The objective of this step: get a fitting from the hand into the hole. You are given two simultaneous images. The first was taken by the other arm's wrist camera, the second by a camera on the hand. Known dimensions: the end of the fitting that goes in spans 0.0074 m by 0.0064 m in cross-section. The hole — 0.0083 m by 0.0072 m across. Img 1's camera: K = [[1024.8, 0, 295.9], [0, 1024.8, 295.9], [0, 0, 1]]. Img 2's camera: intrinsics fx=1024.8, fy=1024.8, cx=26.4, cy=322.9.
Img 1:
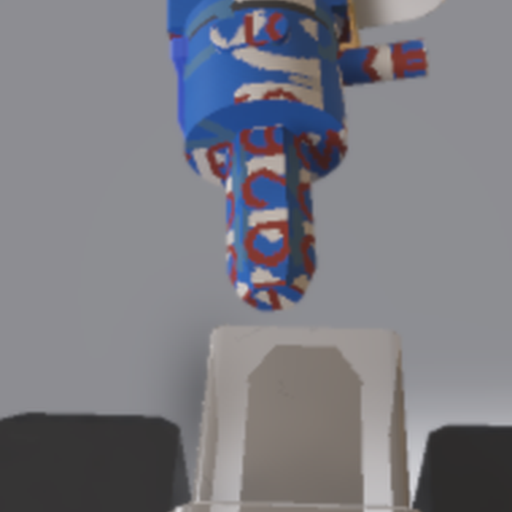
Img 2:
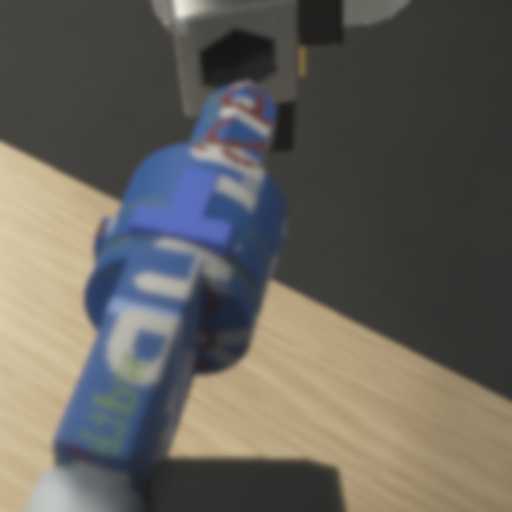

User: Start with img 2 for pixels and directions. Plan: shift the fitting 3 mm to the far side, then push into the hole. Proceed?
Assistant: Not yet. Swing the fitting's tail end 19° right and 6° to the far side, pivoting on its tip. Turn it 9° counterclockwise, as seen from its tail end. Then make that move, and slide it straight in.
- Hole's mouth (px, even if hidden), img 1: [304, 381]
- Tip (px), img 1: [273, 298]
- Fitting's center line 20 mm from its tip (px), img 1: [264, 101]
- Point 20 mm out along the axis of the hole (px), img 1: [309, 212]
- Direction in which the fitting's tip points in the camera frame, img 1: [0.05, 0.89, -0.46]
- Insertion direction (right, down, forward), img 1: [-0.03, 0.69, -0.73]
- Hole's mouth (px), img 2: [238, 62]
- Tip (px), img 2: [246, 101]
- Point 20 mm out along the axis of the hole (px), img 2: [261, 206]
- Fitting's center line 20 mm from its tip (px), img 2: [191, 251]
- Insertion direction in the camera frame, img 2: [0.02, -0.80, 0.60]
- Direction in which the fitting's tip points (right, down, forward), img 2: [0.35, -0.75, 0.56]
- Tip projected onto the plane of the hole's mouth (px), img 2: [237, 41]
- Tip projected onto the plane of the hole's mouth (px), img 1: [268, 380]
